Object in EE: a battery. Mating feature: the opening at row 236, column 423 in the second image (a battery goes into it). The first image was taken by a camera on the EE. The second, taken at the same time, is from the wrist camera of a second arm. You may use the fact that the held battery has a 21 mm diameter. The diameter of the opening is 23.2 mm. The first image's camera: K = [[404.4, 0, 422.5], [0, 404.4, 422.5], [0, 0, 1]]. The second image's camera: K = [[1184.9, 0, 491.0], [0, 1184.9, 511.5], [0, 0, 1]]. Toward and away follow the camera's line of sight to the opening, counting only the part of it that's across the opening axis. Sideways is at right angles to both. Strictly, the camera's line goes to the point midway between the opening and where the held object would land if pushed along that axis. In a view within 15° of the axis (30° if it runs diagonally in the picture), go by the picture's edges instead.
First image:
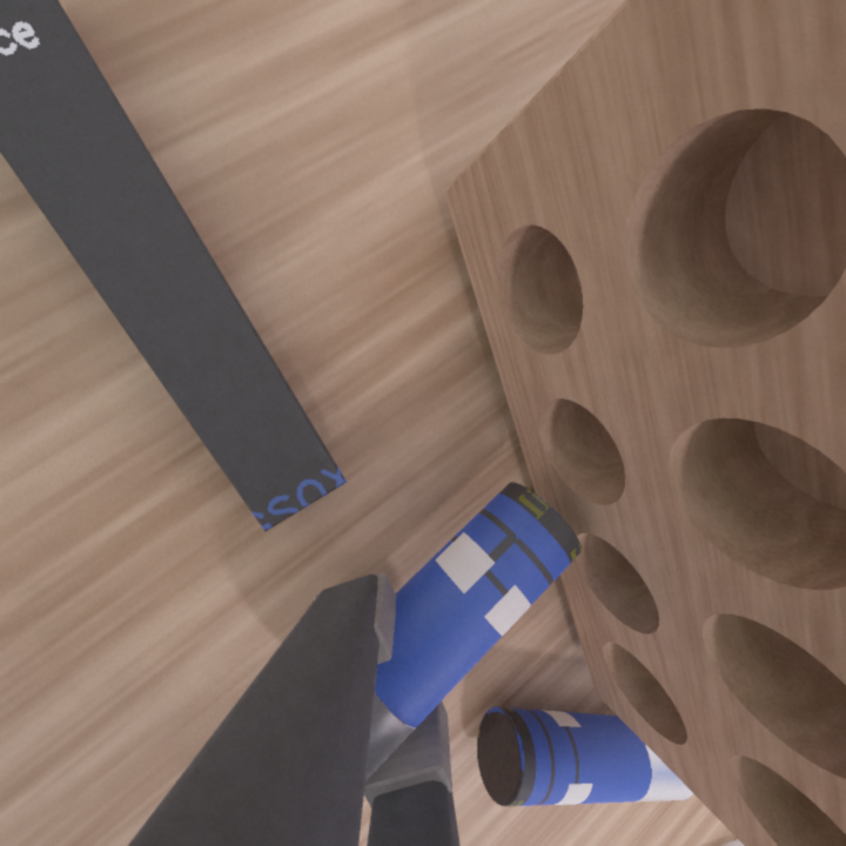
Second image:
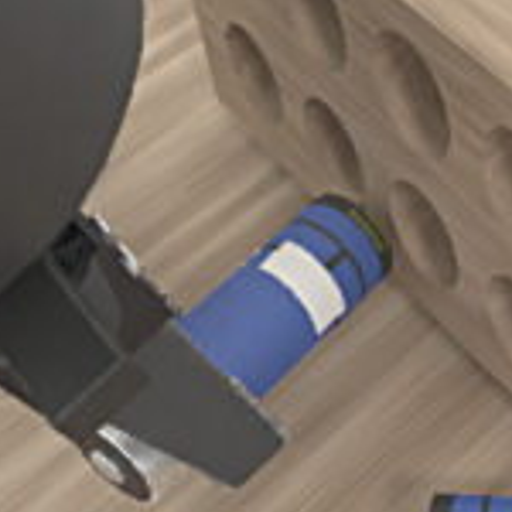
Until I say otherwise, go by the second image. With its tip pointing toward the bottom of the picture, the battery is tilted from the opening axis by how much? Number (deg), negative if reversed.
-12.8
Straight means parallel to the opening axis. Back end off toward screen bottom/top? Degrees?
Toward screen bottom, 12.8°
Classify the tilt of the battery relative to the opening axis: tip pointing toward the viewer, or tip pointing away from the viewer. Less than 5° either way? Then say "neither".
Away
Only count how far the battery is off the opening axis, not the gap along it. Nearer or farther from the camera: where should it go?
nearer
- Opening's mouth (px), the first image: [612, 581]
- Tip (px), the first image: [544, 515]
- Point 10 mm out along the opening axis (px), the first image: [576, 605]
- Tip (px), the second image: [353, 236]
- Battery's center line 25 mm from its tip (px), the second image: [274, 310]
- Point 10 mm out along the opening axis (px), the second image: [381, 258]
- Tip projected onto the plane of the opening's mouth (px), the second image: [379, 222]
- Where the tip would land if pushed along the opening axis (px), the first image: [566, 503]
